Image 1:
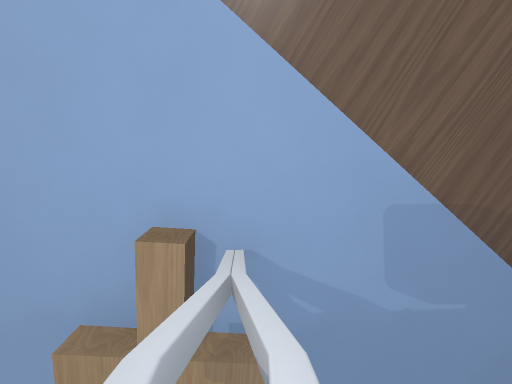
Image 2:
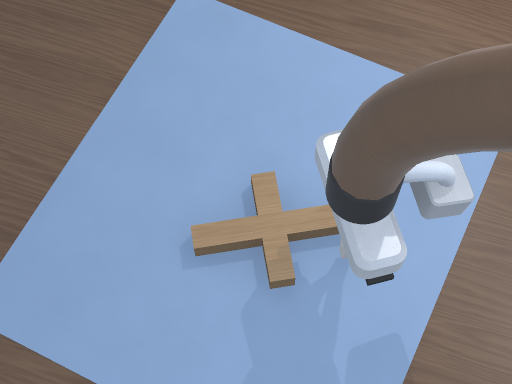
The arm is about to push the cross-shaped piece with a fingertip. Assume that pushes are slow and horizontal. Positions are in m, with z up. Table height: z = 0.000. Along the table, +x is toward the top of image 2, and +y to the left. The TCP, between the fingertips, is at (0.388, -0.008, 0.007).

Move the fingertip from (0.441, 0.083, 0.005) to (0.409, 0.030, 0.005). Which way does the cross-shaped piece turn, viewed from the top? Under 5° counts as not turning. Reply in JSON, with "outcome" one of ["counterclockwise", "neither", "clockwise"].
{"outcome": "clockwise"}
